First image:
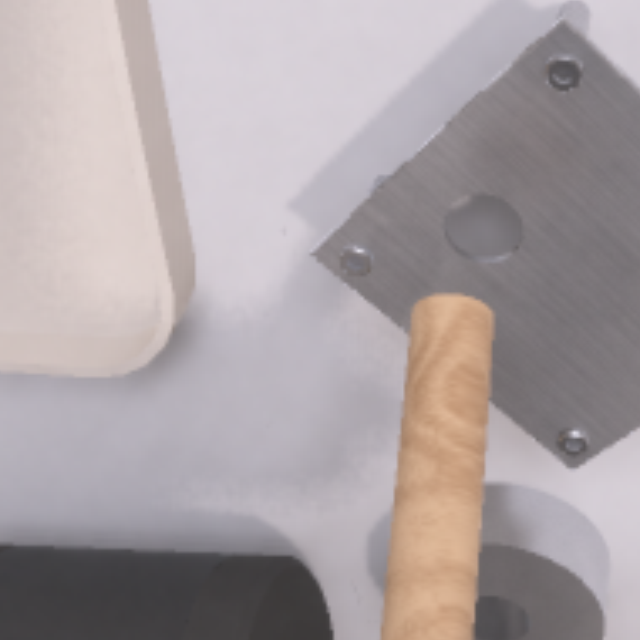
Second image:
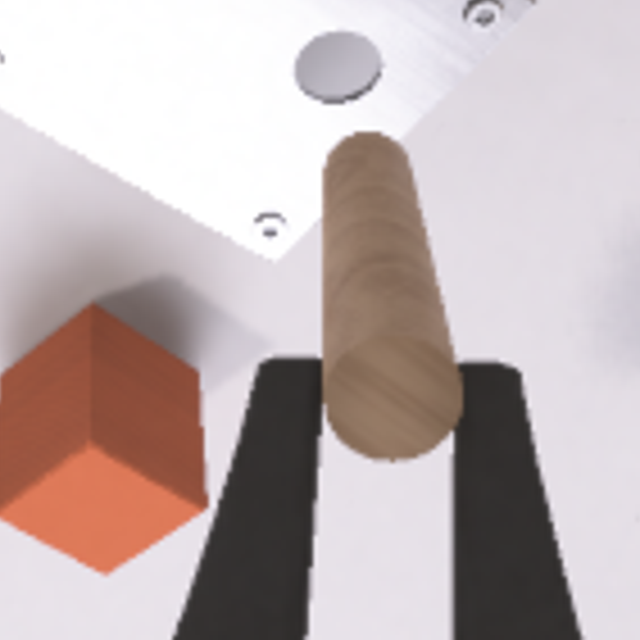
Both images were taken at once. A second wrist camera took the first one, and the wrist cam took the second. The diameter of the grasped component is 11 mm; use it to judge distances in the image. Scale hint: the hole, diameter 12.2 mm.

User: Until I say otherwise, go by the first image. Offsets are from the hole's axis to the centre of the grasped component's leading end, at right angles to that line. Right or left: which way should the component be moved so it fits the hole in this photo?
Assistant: right
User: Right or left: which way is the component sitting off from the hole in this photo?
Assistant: left
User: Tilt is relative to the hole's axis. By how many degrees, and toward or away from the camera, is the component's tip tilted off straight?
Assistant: 23 degrees, toward the camera.
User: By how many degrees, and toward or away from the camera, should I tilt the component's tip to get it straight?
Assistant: 23 degrees, away from the camera.
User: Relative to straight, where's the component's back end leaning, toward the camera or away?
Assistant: It's leaning away from the camera.
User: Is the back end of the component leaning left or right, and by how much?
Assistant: Right, 9°
